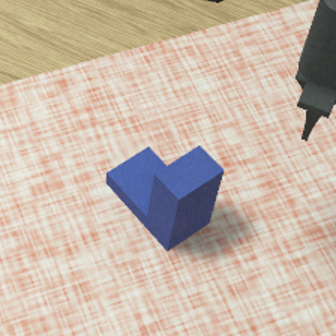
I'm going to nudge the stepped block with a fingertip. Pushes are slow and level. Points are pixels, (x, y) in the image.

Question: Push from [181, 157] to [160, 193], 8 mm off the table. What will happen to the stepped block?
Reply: It slides, and turns counterclockwise by about 30° (seen from above).
